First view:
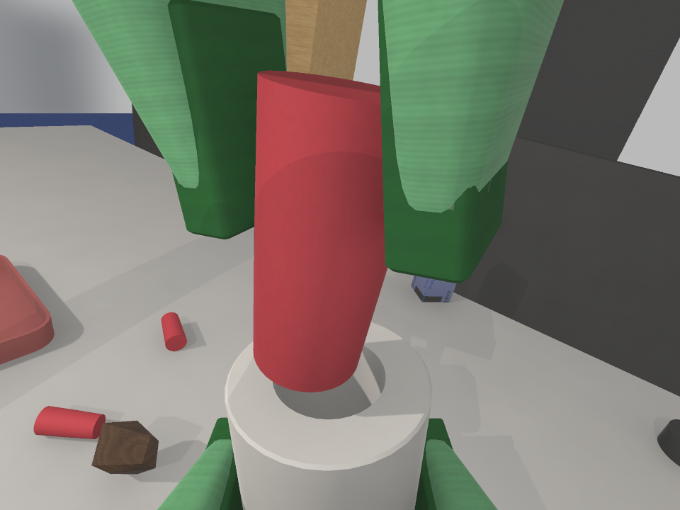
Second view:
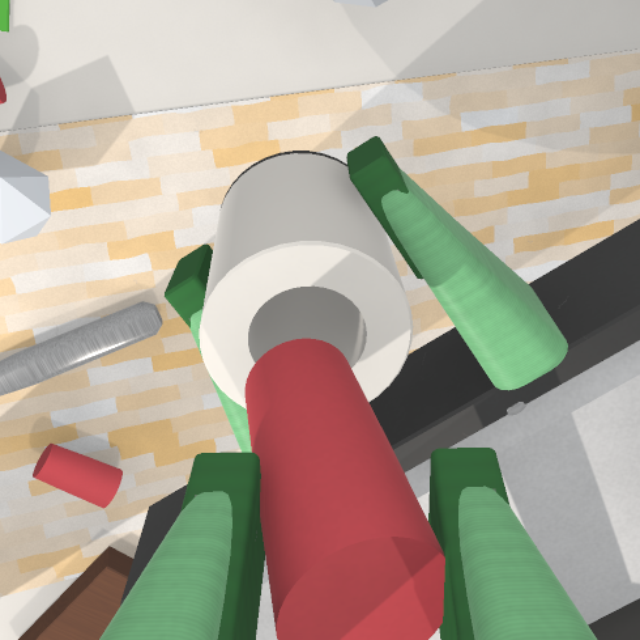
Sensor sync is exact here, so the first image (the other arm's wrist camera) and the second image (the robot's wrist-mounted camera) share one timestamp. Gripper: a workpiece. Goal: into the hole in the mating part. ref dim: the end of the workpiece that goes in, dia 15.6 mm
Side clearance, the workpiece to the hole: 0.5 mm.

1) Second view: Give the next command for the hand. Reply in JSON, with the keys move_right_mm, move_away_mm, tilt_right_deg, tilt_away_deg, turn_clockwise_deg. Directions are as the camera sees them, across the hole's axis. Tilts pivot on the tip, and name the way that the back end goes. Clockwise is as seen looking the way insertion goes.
{"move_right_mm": 1.6, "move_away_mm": -3.1, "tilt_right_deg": -9, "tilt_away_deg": 1, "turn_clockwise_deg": 0}

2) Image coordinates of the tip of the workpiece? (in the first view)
(307, 349)

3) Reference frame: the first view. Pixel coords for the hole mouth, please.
(329, 372)

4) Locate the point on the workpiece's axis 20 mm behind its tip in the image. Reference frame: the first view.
(328, 214)

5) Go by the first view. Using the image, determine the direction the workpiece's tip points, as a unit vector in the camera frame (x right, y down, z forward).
[-0.16, 0.86, 0.49]

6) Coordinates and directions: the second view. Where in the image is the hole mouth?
(307, 338)

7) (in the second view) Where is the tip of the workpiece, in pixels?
(298, 385)

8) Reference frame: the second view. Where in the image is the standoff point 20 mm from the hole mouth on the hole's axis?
(315, 442)

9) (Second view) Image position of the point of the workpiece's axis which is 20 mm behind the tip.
(334, 499)

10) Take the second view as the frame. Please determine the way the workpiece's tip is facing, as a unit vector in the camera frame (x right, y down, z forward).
[-0.25, -0.32, 0.91]

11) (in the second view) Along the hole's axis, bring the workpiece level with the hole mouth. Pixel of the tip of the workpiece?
(297, 358)

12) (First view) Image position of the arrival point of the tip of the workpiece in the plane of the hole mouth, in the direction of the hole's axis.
(308, 382)

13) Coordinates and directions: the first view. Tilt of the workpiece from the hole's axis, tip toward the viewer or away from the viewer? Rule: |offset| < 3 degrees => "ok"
away

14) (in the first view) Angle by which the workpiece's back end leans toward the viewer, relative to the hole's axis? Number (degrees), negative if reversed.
+4

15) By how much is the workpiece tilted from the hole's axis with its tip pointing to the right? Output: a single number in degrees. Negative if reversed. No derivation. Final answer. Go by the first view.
-8
